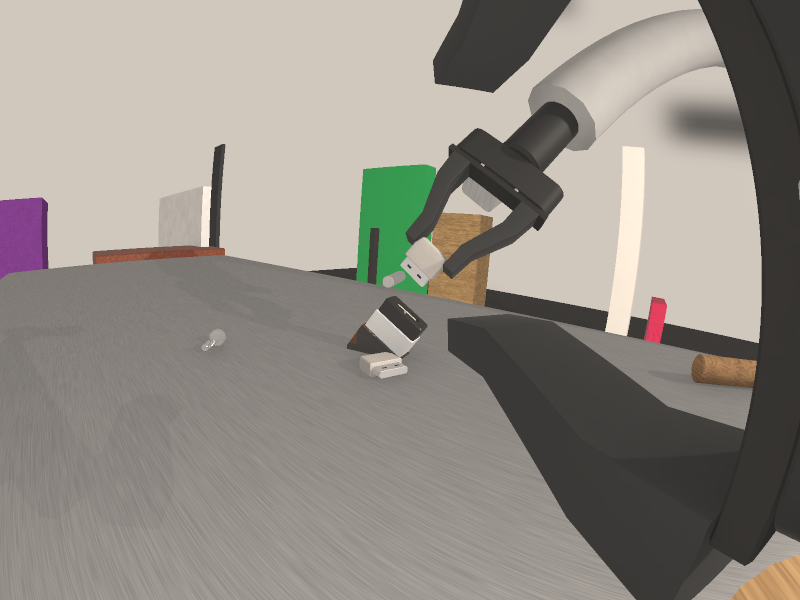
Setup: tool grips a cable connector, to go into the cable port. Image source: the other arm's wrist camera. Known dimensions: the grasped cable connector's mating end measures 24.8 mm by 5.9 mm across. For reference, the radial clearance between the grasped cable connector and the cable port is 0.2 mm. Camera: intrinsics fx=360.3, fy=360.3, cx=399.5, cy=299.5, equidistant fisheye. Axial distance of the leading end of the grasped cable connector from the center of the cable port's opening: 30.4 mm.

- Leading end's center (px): [411, 275]
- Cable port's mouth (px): [407, 311]
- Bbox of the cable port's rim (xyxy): [396, 301, 419, 321]
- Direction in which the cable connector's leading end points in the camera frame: [-0.62, 0.69, 0.38]
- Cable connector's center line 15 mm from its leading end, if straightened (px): [423, 260]
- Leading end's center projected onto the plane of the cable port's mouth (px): [389, 304]
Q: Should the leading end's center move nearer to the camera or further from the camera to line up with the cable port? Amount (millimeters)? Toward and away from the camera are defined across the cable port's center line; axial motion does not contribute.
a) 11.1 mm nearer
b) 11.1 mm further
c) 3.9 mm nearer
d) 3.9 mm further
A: b
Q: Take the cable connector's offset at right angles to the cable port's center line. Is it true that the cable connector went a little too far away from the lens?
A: No
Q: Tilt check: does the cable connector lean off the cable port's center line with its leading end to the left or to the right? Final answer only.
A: Left
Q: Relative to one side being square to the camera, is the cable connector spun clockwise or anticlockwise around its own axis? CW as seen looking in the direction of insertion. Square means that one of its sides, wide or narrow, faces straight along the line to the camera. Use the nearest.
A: Clockwise
